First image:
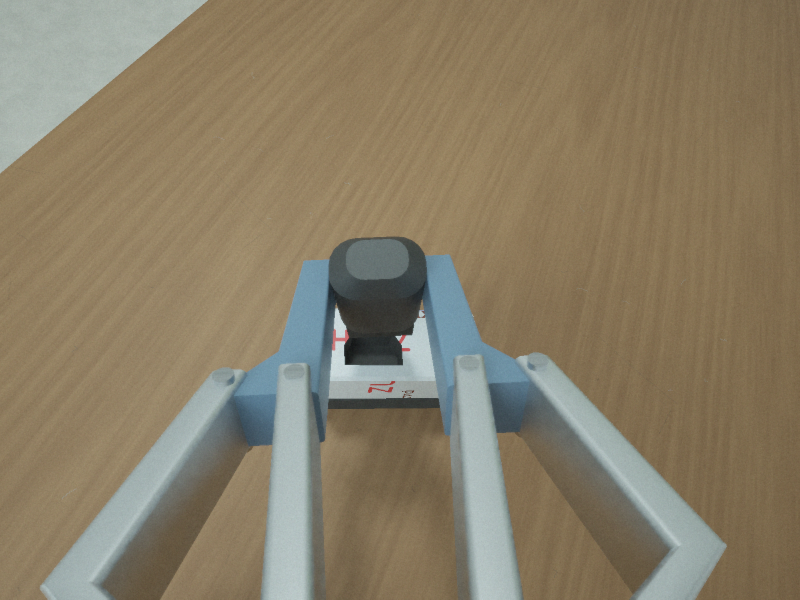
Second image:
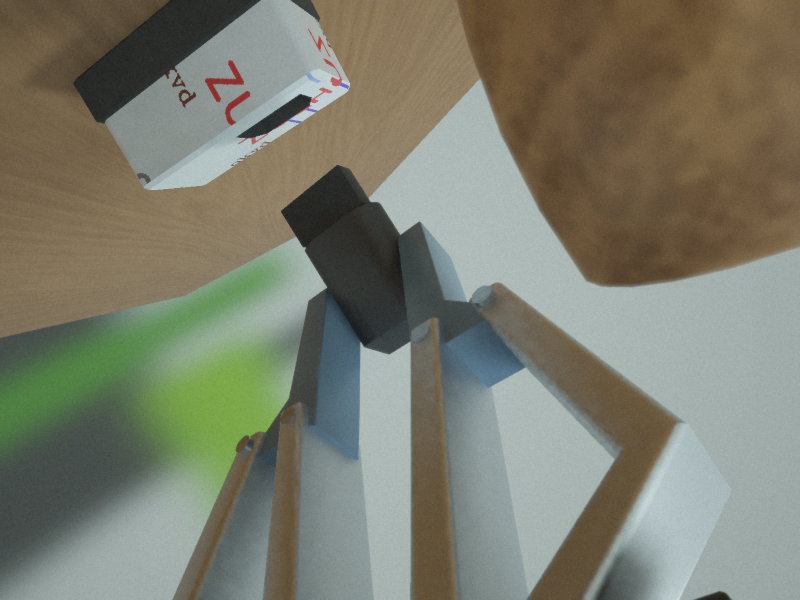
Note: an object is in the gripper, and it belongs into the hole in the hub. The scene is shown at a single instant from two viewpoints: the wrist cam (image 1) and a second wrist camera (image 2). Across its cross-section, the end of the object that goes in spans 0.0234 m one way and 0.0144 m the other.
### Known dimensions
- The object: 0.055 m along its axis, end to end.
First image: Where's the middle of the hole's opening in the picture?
(373, 348)

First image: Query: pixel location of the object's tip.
(379, 318)

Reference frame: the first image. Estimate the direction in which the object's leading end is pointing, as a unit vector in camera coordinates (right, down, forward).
[-0.02, 0.32, 0.95]

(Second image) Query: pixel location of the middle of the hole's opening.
(278, 118)

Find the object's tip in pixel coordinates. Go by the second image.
(319, 190)

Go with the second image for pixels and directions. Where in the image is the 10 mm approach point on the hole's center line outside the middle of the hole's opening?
(294, 148)

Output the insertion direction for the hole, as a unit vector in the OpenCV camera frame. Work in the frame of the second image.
[-0.47, -0.87, -0.14]

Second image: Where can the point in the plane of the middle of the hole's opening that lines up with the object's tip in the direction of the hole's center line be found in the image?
(279, 118)

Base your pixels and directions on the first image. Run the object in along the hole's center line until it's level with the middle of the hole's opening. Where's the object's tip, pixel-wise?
(373, 345)

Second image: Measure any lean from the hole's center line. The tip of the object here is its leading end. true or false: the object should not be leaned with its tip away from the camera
true

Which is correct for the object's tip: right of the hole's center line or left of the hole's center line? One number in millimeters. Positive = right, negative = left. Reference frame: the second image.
0

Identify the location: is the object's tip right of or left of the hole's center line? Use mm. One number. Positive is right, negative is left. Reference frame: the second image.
0

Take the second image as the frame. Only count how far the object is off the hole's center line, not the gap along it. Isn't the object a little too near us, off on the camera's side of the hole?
No

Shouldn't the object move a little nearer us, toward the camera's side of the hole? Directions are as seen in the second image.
Yes

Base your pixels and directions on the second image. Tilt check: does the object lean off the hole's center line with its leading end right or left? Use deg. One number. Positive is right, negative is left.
-3.4

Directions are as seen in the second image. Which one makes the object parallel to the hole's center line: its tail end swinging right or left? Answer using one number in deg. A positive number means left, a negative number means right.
3.4
